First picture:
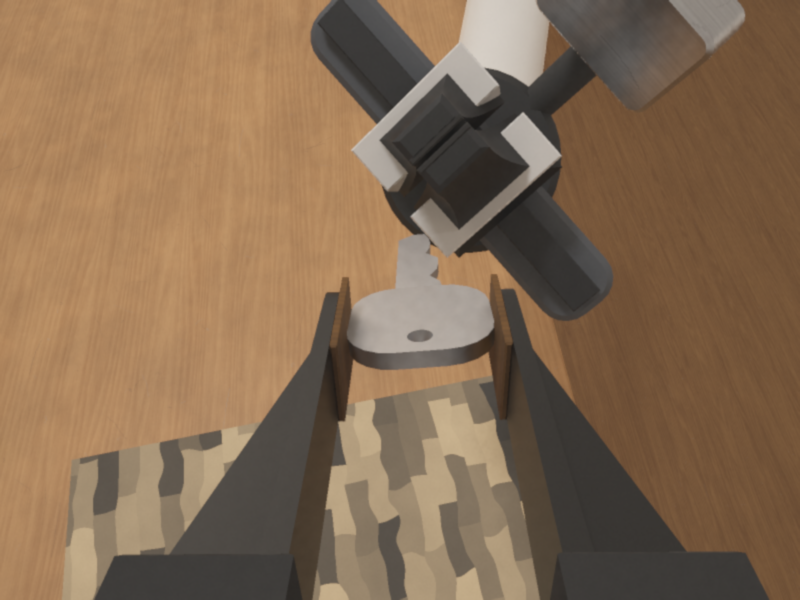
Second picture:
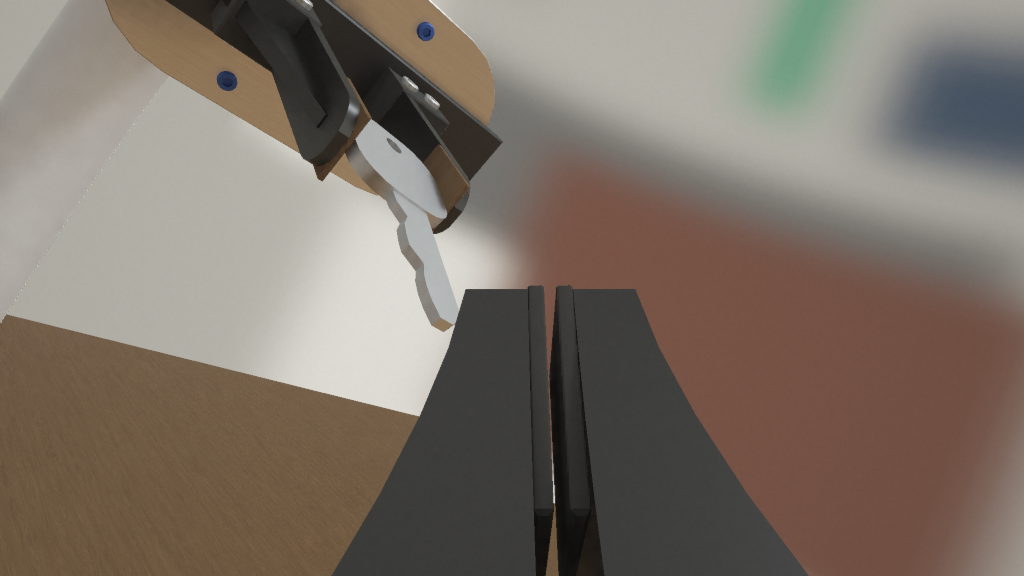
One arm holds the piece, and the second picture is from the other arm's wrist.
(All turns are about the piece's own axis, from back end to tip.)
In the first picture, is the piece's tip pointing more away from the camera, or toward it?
Away
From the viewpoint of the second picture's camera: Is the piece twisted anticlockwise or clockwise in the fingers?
Clockwise
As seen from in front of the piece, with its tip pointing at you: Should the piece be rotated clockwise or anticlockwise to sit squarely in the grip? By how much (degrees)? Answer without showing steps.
4° anticlockwise
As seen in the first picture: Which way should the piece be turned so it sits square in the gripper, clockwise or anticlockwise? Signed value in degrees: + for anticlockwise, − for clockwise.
-4
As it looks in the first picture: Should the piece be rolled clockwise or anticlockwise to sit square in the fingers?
Clockwise
